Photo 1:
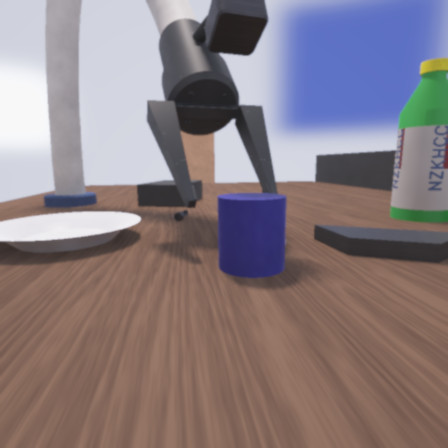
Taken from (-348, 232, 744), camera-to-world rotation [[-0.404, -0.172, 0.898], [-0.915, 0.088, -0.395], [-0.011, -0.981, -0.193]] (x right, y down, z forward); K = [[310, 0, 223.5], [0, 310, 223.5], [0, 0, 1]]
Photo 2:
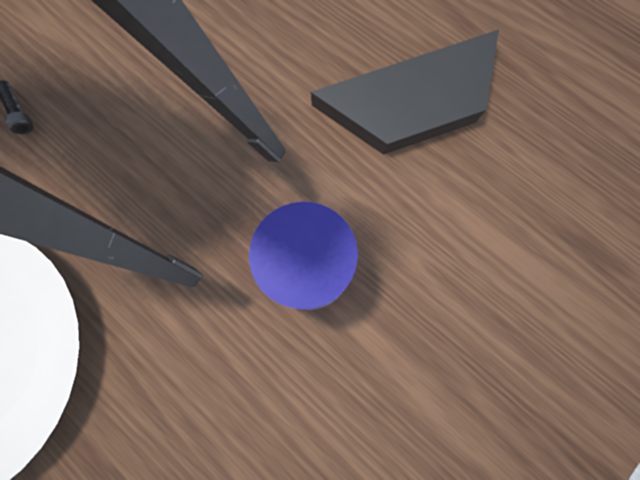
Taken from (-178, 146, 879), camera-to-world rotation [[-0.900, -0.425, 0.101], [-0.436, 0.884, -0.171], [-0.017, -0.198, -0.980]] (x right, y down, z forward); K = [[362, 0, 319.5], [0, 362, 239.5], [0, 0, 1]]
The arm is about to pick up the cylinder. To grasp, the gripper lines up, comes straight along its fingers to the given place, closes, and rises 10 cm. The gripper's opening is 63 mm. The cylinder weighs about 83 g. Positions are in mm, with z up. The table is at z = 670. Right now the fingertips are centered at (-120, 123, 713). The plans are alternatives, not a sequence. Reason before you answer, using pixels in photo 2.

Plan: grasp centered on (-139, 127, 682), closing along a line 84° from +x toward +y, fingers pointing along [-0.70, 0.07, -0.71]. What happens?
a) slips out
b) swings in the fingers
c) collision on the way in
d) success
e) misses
Open fingertips: (246, 299) and (307, 203)
Their height above the table: 12 mm
Way in: clear.
The fingers overlap it by 13 mm from their tips.
They meet a corner or a slope.
That's too steep for friction to hold.
Answer: a

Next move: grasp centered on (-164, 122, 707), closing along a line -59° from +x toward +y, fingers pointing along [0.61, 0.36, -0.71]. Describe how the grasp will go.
Open fingertips: (315, 192) and (327, 321)
Their height above the table: 37 mm
Way in: clear.
The fingers overlap it by 22 mm from their tips.
Width at the pads: 46 mm
Once gripped, the pads press on it about 10° from head-on.
Weight: about 83 g
Center of mass: (306, 261)
The pads can hold that.
Answer: It's held firmly, and lifts cleanly.

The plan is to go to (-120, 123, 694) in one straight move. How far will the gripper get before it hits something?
Path of the gripper's tip: (238, 215) to (246, 224)
Height above the table: 43 mm to 24 mm
Nothing is in the way.
Answer: All the way

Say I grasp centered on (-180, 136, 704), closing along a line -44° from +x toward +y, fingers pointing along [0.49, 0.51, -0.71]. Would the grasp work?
Open fingertips: (317, 235) and (363, 361)
Their height above the table: 34 mm
Way in: a finger hits the cylinder at (340, 218).
Answer: No.

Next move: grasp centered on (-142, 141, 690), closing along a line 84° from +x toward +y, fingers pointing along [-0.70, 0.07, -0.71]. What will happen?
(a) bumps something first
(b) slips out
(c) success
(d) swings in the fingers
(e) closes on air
Open fingertips: (234, 328) and (300, 225)
Their height above the table: 20 mm
Way in: a finger hits the cylinder at (292, 215).
Answer: a

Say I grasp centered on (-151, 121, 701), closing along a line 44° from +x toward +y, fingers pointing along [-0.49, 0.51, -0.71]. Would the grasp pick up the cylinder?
Open fingertips: (238, 264) and (358, 225)
Their height above the table: 31 mm
Way in: clear.
The fingers overlap it by 25 mm from their tips.
Width at the pads: 45 mm
Once gripped, the pads press on it about 10° from head-on.
Weight: about 83 g
Center of mass: (306, 261)
The pads can hold that.
Answer: Yes
